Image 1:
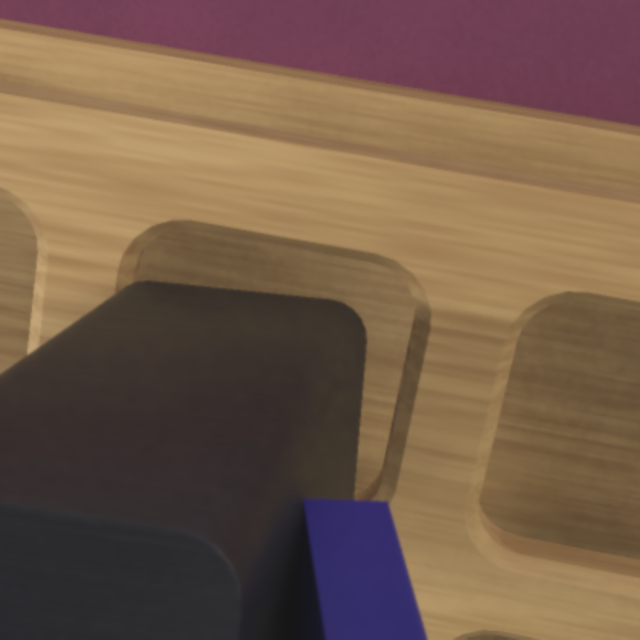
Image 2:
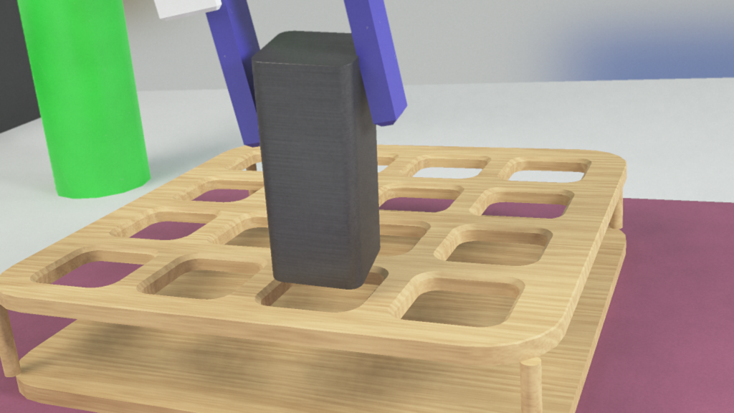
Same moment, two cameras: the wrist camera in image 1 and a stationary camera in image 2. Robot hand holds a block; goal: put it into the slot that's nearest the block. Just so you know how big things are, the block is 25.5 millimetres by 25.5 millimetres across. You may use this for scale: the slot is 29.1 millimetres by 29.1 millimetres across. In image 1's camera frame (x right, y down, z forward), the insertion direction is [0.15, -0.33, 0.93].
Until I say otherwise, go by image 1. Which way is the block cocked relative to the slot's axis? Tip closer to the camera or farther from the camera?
Farther
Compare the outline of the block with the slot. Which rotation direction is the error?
Counterclockwise
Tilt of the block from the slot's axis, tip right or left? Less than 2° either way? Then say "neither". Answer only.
Right
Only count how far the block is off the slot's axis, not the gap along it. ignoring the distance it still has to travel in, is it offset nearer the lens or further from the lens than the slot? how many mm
further from the lens, 1 mm
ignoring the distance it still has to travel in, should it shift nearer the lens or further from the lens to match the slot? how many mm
nearer the lens, 1 mm
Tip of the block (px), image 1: (230, 415)
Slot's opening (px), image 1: (258, 382)
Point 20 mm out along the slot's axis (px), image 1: (234, 471)
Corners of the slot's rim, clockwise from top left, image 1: (138, 224), (426, 277), (372, 532), (104, 478)
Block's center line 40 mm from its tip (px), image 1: (118, 570)
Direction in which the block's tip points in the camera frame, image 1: [0.23, -0.18, 0.96]
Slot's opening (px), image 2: (322, 285)
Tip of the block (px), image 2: (327, 261)
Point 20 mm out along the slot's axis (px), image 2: (315, 218)
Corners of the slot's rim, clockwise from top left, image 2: (252, 302), (299, 261), (389, 269), (350, 311)
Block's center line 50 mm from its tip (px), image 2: (316, 92)
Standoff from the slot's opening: 7 mm
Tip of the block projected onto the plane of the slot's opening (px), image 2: (330, 284)
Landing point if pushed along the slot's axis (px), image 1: (239, 387)
